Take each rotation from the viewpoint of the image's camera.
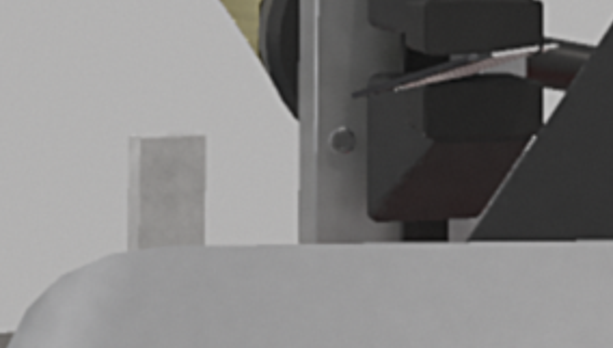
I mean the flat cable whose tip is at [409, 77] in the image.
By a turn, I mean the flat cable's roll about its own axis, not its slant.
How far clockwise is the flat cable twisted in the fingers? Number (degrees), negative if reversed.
-18

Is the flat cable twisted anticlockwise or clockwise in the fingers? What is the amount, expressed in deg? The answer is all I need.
18° anticlockwise
